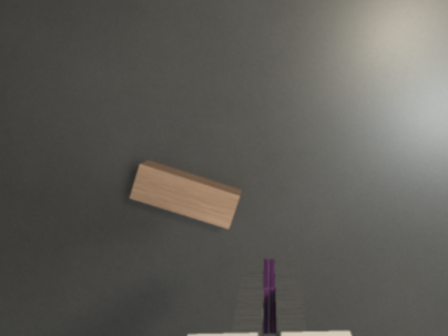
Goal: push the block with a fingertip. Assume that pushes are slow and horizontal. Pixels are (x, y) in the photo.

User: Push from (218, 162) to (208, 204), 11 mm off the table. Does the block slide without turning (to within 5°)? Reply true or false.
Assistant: false
